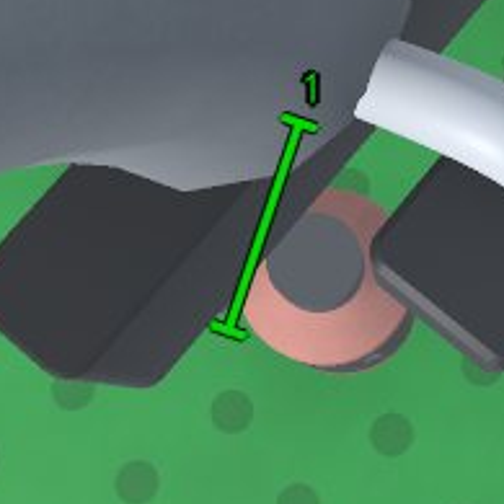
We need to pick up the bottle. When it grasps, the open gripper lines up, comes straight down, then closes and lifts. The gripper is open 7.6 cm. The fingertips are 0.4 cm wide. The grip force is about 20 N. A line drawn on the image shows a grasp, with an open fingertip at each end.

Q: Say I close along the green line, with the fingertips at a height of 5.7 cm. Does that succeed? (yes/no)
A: no
